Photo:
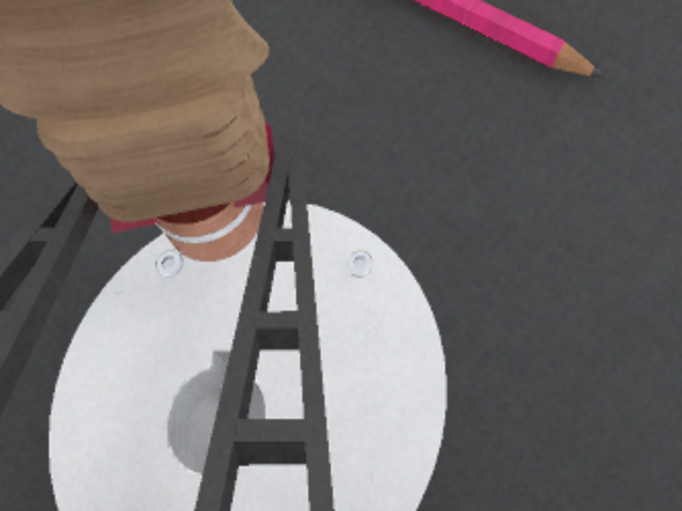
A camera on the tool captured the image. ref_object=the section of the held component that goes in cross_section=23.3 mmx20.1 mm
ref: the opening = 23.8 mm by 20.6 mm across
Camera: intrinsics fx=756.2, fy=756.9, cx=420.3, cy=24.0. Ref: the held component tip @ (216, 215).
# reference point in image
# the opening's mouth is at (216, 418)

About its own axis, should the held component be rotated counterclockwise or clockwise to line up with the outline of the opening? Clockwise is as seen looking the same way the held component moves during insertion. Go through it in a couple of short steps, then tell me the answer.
Across its tip, its midline runs from (169, 224) to (261, 206)
Matched to the opening, that would run from (170, 215) to (261, 215)
So it's rolled about 12° counterclockwise
=> Clockwise
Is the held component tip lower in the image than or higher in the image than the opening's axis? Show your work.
Tip at (216, 215), opening at (216, 418)
Gap along the axis ≈ 26.5 mm
Pushed straight in, it lands at (238, 255)
Its miss has a component of 163.7 px up in the image
Scale that way ≈ 4.74 px/mm
Offset = 163.7 / 4.74 = 34.5 mm
=> Higher
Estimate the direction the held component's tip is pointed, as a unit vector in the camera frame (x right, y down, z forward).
[-0.03, 0.56, 0.82]
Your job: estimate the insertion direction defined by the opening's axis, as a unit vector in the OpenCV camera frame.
[-0.02, 0.57, 0.82]
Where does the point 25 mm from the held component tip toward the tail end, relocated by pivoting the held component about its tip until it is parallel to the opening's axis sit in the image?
(188, 165)
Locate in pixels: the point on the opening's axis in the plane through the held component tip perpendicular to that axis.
(187, 397)
